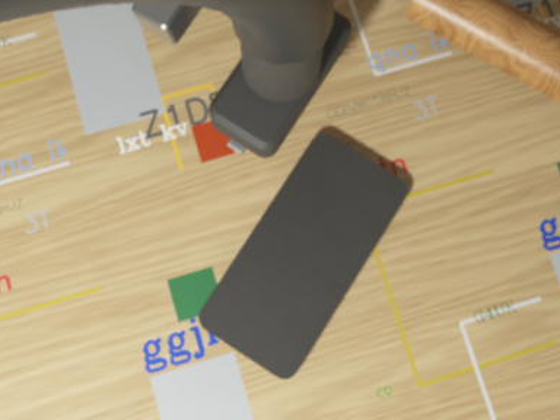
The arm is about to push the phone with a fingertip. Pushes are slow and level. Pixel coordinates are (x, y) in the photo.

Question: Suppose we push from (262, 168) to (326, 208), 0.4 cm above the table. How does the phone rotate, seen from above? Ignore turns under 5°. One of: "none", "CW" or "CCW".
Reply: CW
